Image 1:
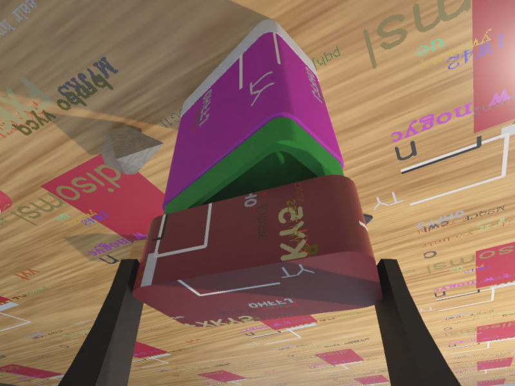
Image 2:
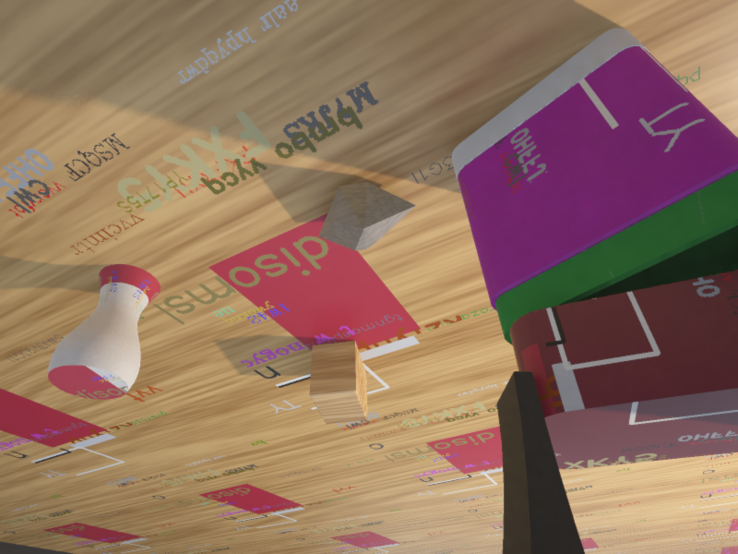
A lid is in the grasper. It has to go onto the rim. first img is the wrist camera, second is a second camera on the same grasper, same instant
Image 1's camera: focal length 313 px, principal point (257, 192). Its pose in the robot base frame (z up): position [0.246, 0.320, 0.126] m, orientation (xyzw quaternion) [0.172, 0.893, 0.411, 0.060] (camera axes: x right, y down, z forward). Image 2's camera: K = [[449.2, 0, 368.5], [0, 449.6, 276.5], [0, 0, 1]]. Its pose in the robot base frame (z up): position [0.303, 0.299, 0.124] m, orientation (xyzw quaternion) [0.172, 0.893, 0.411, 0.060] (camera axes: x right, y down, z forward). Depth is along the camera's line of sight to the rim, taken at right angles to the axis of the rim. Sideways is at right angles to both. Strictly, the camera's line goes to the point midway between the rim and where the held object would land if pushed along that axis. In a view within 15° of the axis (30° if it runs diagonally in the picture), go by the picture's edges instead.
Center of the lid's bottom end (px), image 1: (258, 229)
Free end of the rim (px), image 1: (248, 213)
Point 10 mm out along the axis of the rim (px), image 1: (248, 242)
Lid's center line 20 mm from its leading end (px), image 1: (259, 294)
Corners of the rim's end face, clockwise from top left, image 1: (154, 232), (286, 133), (354, 192), (224, 263)
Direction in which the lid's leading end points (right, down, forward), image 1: [0.00, -0.77, 0.63]
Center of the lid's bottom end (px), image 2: (661, 329)
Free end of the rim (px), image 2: (647, 306)
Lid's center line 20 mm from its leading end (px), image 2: (707, 423)
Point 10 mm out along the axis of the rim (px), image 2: (670, 348)
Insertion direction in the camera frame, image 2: [-0.03, -0.75, 0.66]
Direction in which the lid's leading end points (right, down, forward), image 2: [0.00, -0.77, 0.63]
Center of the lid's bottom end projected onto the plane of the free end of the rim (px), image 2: (654, 316)
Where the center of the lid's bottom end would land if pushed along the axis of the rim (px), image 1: (258, 220)

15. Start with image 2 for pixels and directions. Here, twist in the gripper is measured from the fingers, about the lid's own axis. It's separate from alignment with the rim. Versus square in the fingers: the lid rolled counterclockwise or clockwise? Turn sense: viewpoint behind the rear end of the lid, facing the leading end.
Counterclockwise

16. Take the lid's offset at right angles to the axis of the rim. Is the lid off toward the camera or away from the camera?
away from the camera

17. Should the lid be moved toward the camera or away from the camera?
toward the camera

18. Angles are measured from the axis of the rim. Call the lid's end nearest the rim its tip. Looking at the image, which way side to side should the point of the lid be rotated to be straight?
Left

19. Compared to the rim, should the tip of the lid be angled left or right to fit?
Left.

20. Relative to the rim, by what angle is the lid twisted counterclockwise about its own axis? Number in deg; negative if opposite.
-23

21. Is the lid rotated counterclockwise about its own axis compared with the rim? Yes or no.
No

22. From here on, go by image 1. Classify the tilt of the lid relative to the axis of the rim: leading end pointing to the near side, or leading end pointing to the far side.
Near side
